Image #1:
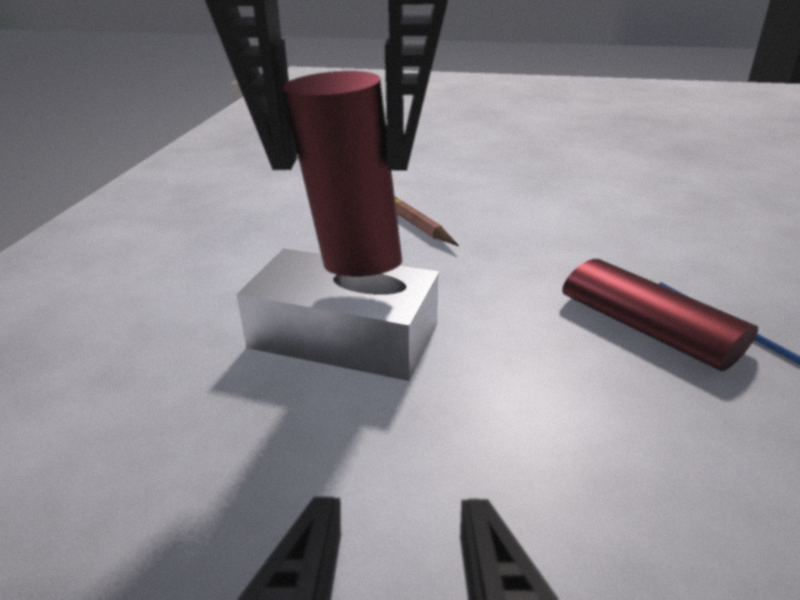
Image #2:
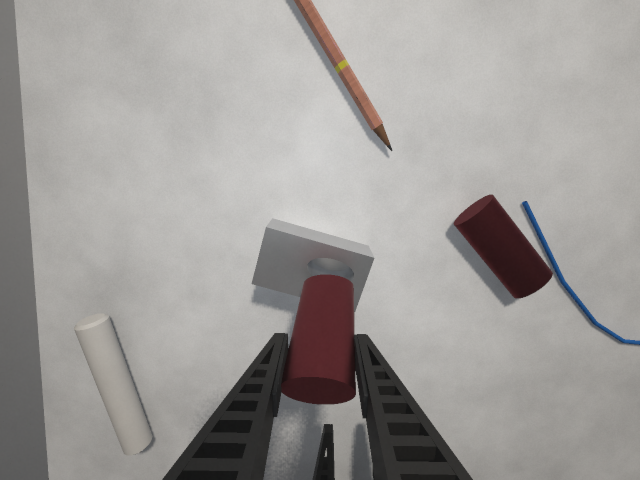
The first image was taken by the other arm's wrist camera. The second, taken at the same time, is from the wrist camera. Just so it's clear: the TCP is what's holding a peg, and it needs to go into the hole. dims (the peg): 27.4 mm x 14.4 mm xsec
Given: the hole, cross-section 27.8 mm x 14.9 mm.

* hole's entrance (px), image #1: (369, 282)
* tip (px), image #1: (362, 262)
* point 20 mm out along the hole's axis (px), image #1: (367, 232)
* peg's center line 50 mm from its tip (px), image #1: (339, 130)
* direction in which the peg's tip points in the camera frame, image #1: [0.10, 0.72, 0.69]
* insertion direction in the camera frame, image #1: [0.01, 0.84, 0.54]
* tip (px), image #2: (328, 285)
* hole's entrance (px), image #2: (330, 271)
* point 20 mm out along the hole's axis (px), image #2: (331, 285)
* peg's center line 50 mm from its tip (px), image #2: (320, 358)
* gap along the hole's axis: 11 mm
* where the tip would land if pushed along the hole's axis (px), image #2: (328, 278)
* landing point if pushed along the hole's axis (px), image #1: (364, 288)
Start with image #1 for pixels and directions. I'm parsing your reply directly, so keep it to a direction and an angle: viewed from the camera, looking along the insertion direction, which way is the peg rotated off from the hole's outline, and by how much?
counterclockwise 16°
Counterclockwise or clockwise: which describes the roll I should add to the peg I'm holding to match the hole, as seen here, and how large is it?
Clockwise, 16°.
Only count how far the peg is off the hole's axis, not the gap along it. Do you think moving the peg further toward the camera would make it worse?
Yes
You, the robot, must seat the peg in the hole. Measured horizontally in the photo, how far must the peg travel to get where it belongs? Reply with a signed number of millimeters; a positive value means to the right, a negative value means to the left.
+2 mm
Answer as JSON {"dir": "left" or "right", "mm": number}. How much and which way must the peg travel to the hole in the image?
{"dir": "right", "mm": 2}
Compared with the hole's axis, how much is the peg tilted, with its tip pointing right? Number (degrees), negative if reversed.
5
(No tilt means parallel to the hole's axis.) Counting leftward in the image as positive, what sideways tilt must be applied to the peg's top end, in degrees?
-5°
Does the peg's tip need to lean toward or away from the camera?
It needs to lean toward the camera.
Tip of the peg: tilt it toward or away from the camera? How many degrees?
Toward, 11°
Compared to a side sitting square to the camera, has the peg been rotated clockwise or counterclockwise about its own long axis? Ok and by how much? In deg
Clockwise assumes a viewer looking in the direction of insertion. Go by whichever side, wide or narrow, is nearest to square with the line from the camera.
clockwise, 11 deg
